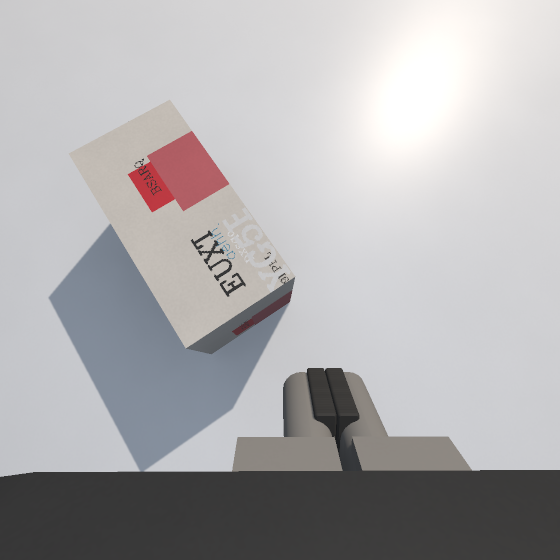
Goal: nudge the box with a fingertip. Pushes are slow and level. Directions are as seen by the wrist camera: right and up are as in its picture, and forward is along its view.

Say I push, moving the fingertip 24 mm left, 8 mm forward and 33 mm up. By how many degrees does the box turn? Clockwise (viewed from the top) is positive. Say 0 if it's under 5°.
0
